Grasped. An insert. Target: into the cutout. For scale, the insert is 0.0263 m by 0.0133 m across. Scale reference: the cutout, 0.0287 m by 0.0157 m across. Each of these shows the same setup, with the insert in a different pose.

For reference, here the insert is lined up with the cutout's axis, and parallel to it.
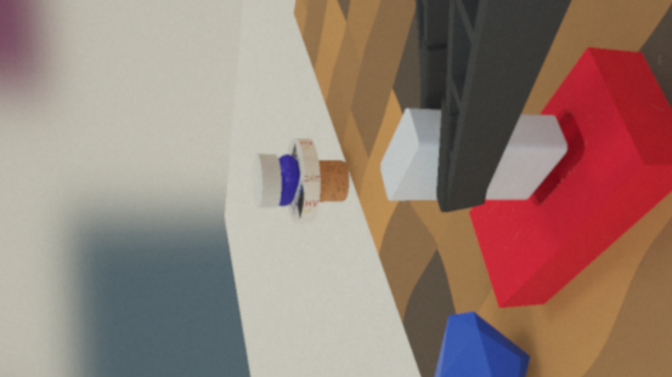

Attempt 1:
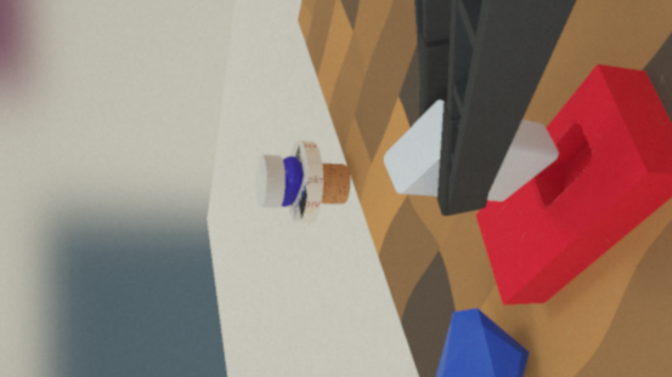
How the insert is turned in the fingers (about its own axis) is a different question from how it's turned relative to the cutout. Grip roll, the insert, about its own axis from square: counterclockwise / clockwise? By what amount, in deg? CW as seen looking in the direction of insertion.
counterclockwise, 1.3 degrees
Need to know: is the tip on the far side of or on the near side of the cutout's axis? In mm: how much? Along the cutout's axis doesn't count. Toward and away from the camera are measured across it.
near side, 1 mm
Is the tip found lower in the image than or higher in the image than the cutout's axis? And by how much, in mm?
0 mm
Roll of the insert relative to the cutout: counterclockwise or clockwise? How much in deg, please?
0.0 degrees
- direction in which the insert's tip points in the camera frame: [0.71, -0.01, 0.70]

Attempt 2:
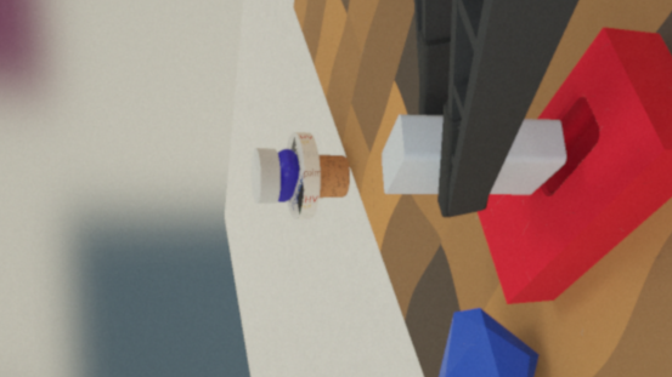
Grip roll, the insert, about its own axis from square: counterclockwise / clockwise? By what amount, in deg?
clockwise, 12.9 degrees
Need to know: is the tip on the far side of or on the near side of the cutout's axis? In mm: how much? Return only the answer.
far side, 5 mm
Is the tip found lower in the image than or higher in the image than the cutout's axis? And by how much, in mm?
lower, 4 mm
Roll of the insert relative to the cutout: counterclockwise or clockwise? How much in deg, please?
clockwise, 13.2 degrees
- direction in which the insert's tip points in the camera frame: [0.97, -0.02, 0.24]

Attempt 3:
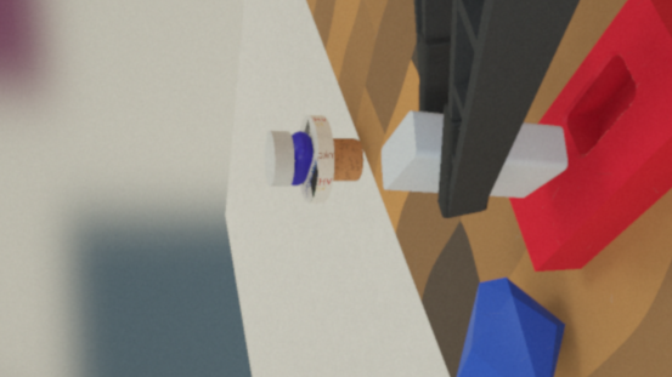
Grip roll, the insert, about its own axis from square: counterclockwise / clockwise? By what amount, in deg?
clockwise, 14.3 degrees
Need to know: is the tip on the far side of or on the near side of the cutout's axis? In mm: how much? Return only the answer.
far side, 10 mm
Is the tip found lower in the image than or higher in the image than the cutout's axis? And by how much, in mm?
lower, 17 mm
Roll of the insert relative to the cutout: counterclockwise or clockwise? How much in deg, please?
clockwise, 14.3 degrees
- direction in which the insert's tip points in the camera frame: [0.94, 0.02, 0.35]

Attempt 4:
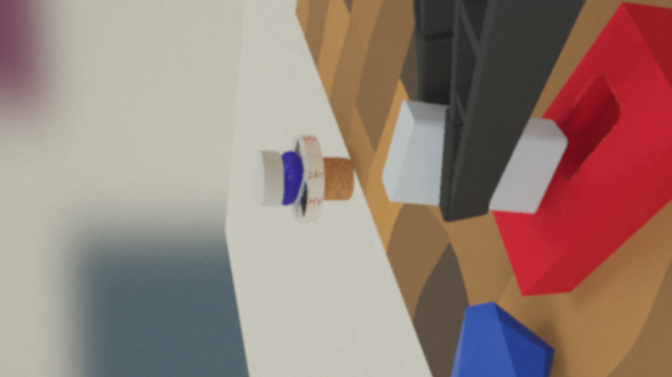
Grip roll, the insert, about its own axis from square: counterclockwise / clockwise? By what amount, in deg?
counterclockwise, 19.8 degrees
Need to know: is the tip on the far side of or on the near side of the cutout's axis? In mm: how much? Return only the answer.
far side, 13 mm
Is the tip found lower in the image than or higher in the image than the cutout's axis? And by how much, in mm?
lower, 11 mm
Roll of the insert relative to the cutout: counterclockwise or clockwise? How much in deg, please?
counterclockwise, 18.4 degrees
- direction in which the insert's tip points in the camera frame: [0.94, 0.05, 0.33]

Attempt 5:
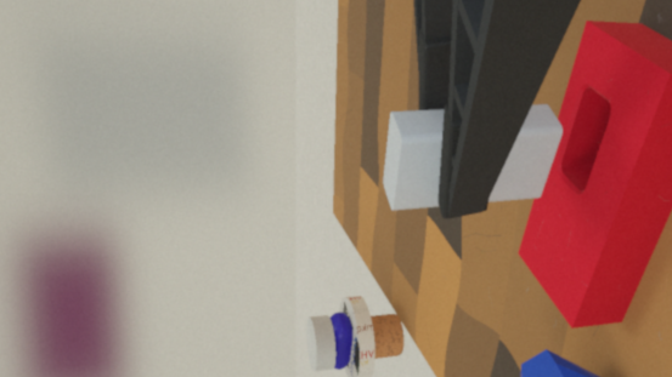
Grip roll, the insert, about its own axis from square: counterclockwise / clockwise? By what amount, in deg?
counterclockwise, 14.4 degrees
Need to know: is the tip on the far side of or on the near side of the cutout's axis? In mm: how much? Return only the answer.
far side, 1 mm
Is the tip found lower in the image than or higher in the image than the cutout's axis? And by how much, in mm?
lower, 3 mm
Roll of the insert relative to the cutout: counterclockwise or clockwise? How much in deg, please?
clockwise, 9.9 degrees
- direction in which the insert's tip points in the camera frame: [0.97, -0.10, 0.24]

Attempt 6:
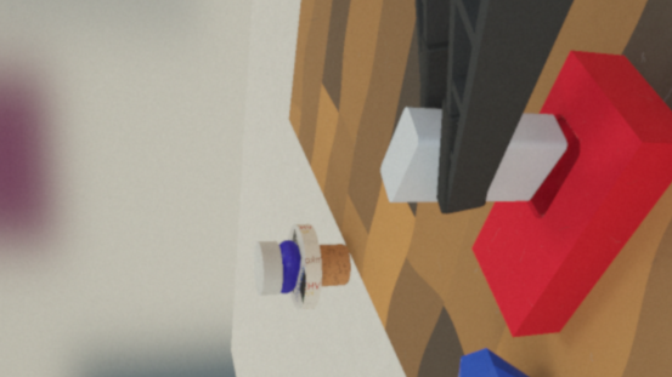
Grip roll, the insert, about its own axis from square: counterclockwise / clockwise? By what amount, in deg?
counterclockwise, 3.9 degrees
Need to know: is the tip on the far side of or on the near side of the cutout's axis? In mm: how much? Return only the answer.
far side, 2 mm
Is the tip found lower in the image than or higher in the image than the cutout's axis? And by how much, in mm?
higher, 3 mm
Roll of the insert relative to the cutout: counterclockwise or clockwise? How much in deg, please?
clockwise, 7.7 degrees
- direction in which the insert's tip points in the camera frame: [0.92, -0.04, 0.38]

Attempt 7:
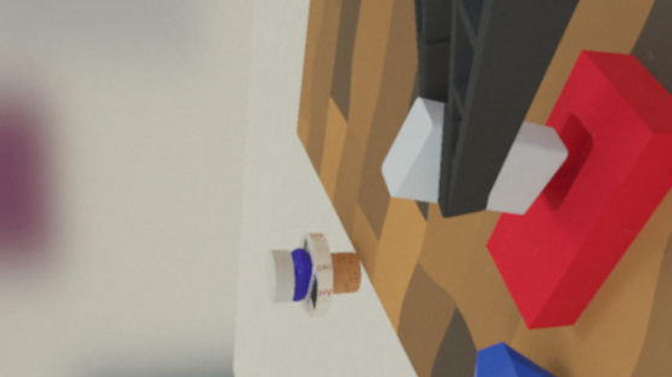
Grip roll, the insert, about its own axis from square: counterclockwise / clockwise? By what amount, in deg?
counterclockwise, 11.3 degrees
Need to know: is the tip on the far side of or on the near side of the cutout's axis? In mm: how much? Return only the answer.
near side, 1 mm
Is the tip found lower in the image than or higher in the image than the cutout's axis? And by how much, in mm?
lower, 3 mm
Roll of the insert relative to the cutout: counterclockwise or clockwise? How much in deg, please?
clockwise, 1.9 degrees
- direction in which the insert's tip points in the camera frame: [0.87, 0.08, 0.48]
